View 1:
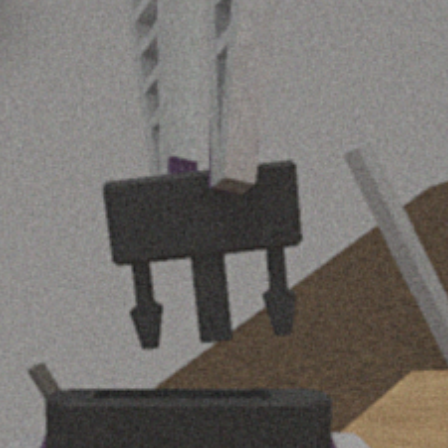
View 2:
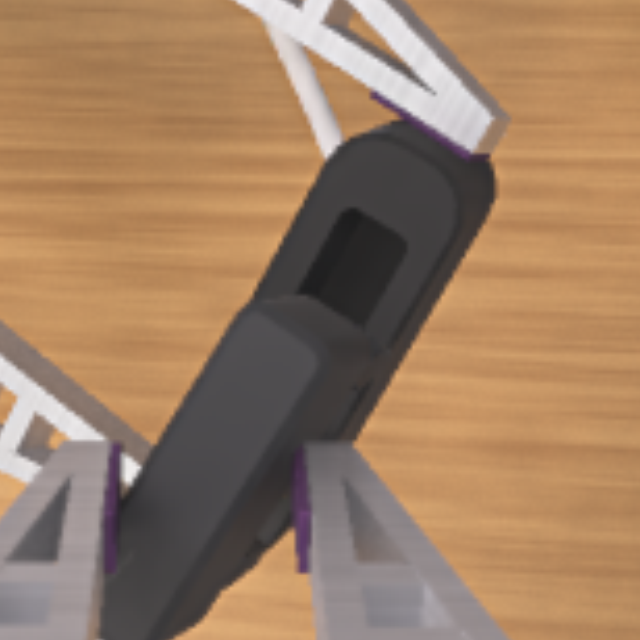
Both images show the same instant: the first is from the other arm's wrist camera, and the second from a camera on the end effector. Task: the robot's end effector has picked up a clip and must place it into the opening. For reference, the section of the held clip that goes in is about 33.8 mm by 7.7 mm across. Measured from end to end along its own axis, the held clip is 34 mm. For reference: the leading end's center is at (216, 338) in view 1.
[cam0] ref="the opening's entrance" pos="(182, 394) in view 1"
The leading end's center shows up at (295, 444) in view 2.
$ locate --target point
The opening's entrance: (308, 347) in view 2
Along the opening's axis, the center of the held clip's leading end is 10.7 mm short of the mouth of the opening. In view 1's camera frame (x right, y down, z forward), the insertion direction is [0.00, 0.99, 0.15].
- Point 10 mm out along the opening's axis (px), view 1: (182, 345)
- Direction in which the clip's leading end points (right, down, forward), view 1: [0.11, 0.96, 0.24]
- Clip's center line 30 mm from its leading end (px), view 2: (204, 480)
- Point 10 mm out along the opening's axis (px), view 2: (284, 366)
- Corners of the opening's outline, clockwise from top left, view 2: (346, 202), (413, 242), (272, 486), (210, 446)
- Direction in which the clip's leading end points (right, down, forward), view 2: [0.34, -0.07, 0.94]
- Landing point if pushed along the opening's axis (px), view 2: (320, 421)
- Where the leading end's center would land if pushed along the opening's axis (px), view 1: (216, 389)
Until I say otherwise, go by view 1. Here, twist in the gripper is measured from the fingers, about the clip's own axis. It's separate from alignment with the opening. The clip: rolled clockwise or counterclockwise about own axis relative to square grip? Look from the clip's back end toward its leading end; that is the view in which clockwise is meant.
Clockwise
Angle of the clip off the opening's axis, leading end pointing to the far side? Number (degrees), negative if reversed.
5.4
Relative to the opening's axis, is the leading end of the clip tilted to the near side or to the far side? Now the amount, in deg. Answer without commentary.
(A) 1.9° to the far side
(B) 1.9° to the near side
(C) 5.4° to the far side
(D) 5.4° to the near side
C
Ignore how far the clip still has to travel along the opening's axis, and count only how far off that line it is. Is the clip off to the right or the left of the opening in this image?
The right
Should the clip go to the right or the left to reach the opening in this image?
The left
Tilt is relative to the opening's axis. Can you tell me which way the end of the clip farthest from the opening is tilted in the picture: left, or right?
Left
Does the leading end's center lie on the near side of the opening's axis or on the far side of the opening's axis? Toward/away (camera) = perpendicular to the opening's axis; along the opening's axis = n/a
Far side
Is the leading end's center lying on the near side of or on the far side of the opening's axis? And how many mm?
Far side, 5.7 mm
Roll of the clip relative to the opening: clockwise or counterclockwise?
Clockwise
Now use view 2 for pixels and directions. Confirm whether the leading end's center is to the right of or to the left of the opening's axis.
Right
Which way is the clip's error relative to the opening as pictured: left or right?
Right
